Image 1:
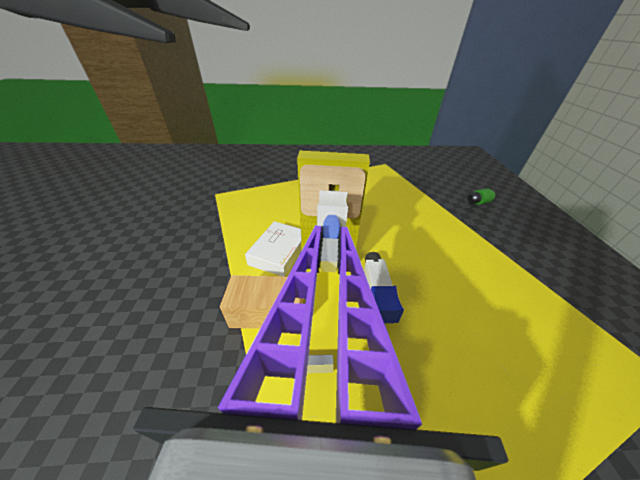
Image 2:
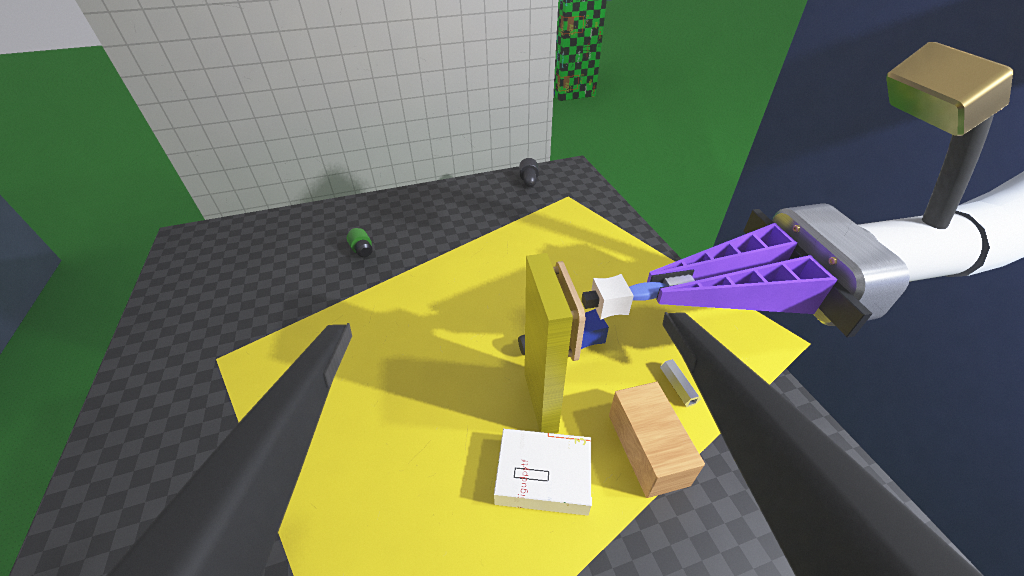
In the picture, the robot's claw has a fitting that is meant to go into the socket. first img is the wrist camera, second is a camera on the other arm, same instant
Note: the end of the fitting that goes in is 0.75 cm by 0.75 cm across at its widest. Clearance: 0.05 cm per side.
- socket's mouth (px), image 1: [333, 189]
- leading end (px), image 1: [333, 195]
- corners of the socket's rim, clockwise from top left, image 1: [328, 184], [339, 184], [338, 194], [328, 193]
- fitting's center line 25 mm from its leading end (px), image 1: [332, 214]
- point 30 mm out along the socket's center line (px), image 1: [332, 211]
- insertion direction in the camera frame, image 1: [0.06, -0.66, 0.75]
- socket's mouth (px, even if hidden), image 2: [569, 302]
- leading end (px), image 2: [583, 300]
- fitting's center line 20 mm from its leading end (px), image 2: [614, 296]
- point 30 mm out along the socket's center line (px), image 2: [615, 295]
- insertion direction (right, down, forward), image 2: [-0.98, 0.14, -0.13]
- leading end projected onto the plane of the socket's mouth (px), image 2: [569, 302]
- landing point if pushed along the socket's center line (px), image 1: [333, 189]
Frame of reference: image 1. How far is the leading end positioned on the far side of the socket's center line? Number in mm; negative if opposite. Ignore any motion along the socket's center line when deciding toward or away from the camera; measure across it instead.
0
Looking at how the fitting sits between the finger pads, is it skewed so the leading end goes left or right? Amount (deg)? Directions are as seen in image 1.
0°
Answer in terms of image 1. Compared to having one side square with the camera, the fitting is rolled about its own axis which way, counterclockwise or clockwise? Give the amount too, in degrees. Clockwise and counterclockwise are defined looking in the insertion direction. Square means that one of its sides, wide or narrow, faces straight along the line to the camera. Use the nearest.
Hard to tell from this view: somewhere between 19° clockwise and 9° counterclockwise. A closer look or another angle would help.
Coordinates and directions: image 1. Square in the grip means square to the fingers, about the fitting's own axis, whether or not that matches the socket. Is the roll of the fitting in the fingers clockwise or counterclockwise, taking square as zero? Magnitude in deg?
Unclear from this view: somewhere between 16° clockwise and 12° counterclockwise. I'd look again from closer, or from another side.
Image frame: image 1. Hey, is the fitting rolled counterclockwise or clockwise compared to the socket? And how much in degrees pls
Hard to tell from this view: probably between 14° clockwise and 14° counterclockwise. A closer look or another angle would help.
